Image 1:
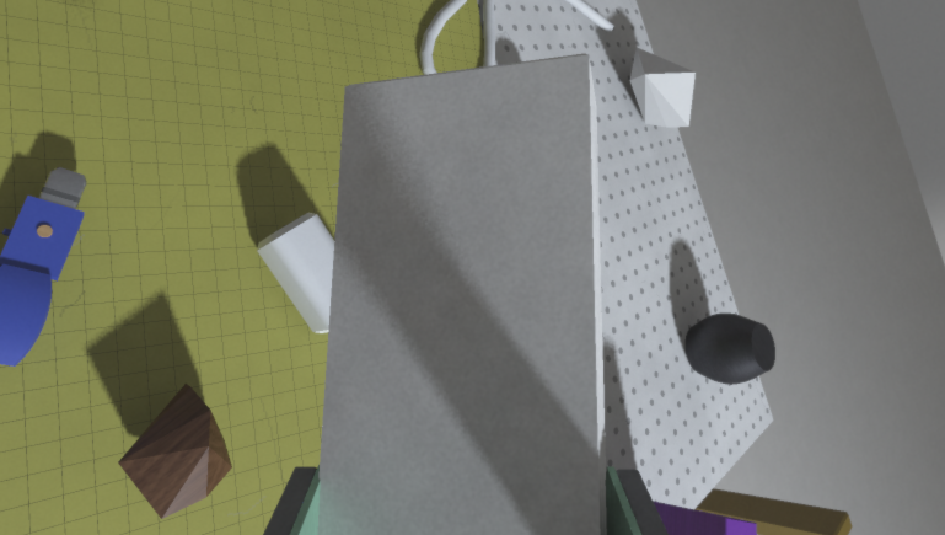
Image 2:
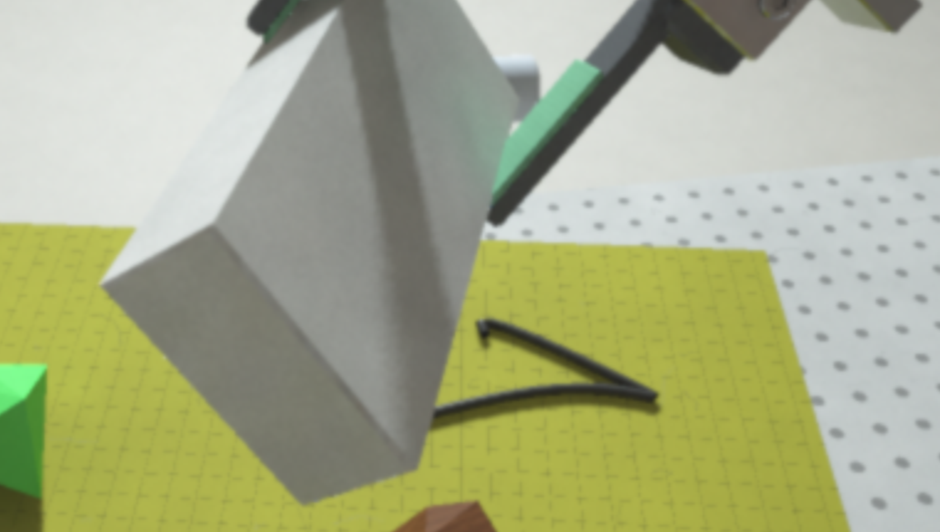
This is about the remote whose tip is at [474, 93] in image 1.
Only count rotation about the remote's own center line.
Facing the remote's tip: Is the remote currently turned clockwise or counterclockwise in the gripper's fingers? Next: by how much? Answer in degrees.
Clockwise, 16.6 deg
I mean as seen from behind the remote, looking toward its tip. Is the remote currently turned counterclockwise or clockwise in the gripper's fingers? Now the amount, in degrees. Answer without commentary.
Counterclockwise, 16.6 deg
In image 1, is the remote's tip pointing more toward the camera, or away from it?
Away
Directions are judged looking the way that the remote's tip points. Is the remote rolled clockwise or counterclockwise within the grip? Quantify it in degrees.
Counterclockwise, 16.6 deg
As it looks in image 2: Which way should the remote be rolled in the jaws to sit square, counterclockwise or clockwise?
Counterclockwise
